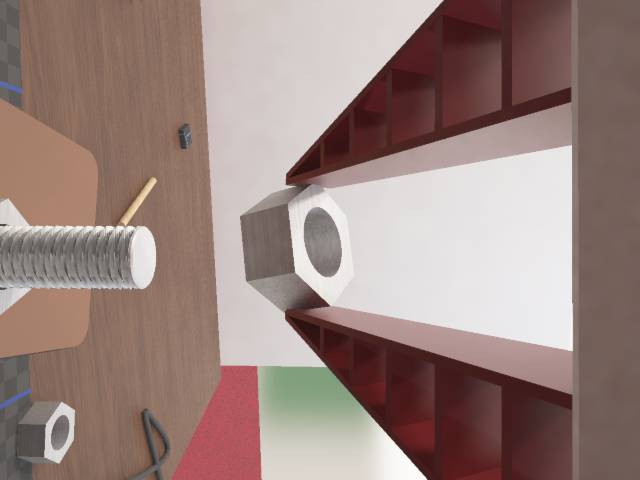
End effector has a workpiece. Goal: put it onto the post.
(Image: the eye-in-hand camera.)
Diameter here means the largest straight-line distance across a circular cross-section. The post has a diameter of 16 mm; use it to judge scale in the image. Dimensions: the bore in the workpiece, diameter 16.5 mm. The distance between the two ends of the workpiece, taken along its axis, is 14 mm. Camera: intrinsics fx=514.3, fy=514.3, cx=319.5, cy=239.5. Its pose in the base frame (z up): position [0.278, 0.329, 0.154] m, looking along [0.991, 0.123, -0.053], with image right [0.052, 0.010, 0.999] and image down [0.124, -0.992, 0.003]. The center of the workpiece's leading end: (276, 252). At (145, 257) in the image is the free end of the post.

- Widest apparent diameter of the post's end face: 59 px
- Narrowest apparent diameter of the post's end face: 23 px
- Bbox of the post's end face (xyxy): [132, 228, 156, 287]
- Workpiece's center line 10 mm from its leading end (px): (310, 244)
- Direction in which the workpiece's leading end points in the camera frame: [-0.84, 0.18, 0.51]
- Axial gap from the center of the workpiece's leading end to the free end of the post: 32.4 mm
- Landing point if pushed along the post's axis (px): (146, 251)
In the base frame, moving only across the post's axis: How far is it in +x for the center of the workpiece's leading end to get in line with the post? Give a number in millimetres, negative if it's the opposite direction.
-0.5
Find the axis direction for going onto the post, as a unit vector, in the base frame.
[0.00, 0.00, -1.00]
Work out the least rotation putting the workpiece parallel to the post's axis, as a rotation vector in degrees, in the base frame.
[8, 29, 0]
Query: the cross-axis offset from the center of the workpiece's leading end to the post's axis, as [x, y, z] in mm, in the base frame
[-0.5, -1.6, 0.0]
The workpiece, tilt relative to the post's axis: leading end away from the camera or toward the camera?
Away
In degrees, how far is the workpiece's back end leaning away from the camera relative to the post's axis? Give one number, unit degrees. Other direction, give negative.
-28.5
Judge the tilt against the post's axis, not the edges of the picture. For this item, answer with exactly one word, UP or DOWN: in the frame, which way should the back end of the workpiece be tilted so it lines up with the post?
DOWN
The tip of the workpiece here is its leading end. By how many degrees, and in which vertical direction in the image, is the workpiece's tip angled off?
9.9° down
